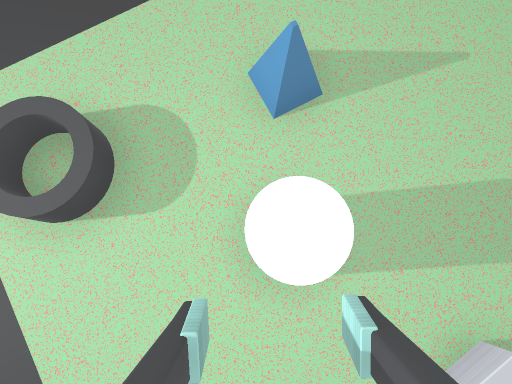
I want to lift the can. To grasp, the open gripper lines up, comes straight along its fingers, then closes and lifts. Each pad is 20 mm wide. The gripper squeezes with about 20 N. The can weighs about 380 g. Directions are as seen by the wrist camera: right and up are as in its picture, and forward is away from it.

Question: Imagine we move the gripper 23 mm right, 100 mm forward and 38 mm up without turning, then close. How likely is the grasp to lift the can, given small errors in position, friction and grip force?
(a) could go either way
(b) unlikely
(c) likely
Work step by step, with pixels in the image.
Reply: Open fingertips: (255, 224) and (340, 222)
Their height above the table: 76 mm
Way in: a finger hits the can at (251, 255).
Answer: b

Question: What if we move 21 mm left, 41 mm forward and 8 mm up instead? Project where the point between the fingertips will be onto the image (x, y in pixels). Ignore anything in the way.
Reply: (236, 281)

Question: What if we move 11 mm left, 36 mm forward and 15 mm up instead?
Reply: (252, 271)

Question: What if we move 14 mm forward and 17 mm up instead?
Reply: (273, 276)

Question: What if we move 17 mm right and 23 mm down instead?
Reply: (309, 364)

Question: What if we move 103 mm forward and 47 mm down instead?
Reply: (267, 332)

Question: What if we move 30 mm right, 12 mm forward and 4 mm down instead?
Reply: (331, 318)

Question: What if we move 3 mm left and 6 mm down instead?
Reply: (269, 328)
